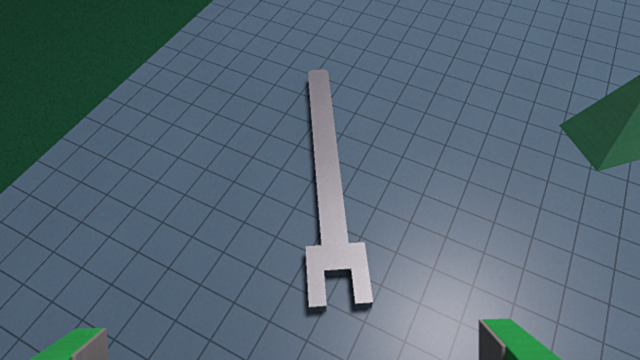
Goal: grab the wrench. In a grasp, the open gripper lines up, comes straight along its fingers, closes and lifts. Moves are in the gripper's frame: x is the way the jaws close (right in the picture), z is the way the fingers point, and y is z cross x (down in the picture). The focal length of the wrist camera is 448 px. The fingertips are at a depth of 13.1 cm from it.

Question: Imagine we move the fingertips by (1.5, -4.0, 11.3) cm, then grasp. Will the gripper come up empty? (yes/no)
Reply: no

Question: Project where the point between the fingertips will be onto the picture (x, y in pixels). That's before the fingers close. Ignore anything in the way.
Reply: (331, 177)

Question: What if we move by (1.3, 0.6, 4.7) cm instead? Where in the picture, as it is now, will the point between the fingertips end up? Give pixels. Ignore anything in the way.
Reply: (333, 305)

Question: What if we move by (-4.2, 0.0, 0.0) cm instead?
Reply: (150, 347)

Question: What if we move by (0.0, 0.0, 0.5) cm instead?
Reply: (292, 337)

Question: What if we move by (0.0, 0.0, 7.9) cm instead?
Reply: (303, 268)

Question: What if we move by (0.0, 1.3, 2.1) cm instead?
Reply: (297, 355)
